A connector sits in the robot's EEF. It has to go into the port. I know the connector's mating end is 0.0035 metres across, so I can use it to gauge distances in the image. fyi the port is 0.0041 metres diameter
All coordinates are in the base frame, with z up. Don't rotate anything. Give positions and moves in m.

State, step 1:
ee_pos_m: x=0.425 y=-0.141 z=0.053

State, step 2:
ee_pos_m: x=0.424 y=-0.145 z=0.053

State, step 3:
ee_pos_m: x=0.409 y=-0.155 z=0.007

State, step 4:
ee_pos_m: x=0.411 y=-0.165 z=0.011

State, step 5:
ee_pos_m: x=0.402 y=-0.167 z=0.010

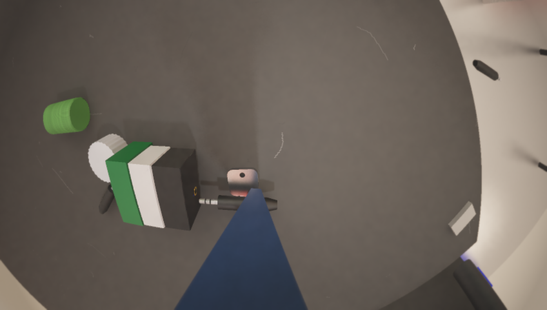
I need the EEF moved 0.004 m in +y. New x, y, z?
x=0.402 y=-0.163 z=0.010
